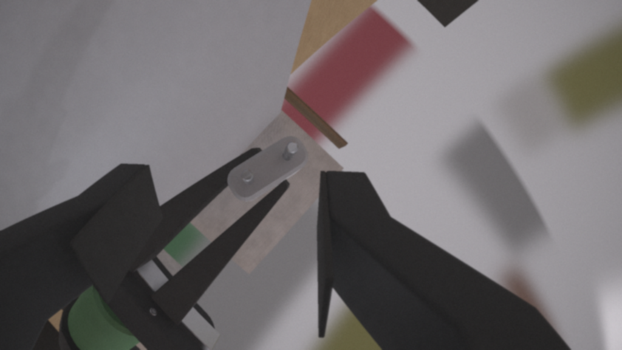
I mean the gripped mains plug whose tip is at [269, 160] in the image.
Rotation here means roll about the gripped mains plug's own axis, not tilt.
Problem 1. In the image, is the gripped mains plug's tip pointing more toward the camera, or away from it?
Toward
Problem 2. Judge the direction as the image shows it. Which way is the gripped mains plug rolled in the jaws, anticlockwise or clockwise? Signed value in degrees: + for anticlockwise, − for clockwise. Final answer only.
-8
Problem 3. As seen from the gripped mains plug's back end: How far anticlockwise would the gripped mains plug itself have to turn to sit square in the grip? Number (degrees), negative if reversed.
-8
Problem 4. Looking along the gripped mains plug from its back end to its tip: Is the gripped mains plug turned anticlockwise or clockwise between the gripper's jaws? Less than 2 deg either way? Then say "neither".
Anticlockwise
